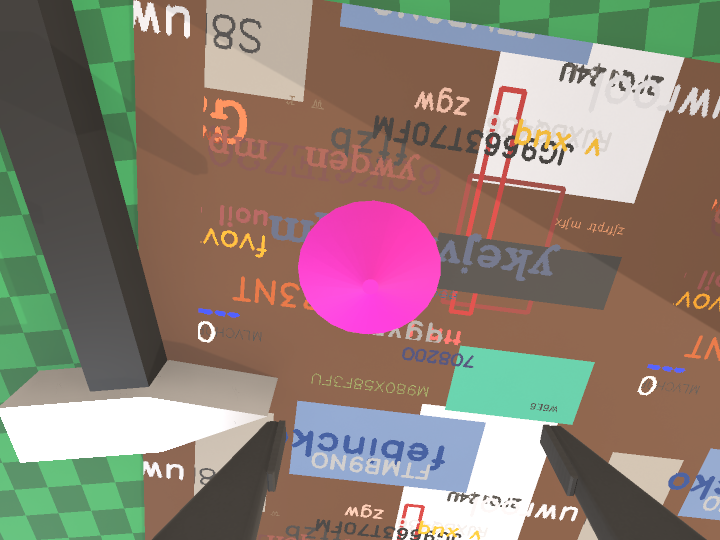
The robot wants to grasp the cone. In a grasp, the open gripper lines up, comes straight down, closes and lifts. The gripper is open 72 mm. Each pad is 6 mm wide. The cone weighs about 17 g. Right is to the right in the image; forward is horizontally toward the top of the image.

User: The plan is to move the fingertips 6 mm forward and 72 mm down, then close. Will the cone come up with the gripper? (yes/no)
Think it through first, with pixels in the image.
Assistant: Open fingertips: [310, 301] and [483, 305]
Their height above the table: 9 mm
Way in: clear.
The fingers overlap it by 6 mm from their tips.
They meet a corner or a slope.
That's too steep for friction to hold.
Answer: no

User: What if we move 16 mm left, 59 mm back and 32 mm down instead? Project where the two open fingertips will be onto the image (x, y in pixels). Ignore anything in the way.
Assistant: [265, 500] and [451, 502]

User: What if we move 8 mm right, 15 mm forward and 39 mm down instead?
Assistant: [323, 317] and [531, 321]
